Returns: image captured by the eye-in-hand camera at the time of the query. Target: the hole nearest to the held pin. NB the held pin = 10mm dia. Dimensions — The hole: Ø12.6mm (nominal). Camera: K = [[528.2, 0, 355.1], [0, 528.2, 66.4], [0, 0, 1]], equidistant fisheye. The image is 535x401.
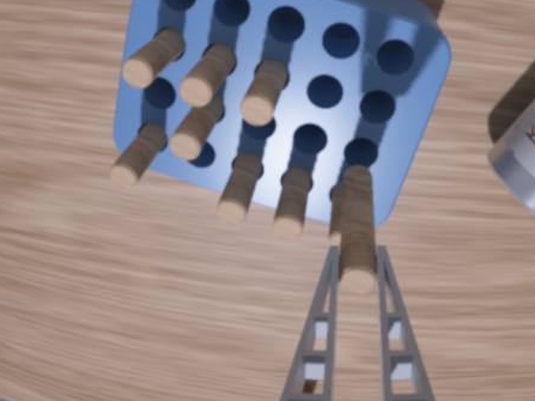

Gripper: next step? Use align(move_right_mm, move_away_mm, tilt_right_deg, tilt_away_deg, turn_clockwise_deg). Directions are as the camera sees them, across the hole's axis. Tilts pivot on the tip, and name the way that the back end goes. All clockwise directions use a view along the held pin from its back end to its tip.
align(1.1, -5.5, 0, 0, 0)
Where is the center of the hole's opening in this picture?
(360, 153)
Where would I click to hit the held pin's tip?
(357, 176)
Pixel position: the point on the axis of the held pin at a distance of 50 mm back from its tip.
(357, 271)
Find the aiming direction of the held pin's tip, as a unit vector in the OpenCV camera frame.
[0.00, -0.32, 0.95]
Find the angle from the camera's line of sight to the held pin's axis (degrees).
31°
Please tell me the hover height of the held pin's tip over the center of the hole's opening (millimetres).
6.9 mm
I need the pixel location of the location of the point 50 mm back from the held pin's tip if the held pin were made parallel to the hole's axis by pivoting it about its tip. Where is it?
(357, 271)
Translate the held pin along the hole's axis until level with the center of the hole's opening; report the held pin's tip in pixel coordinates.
(357, 167)
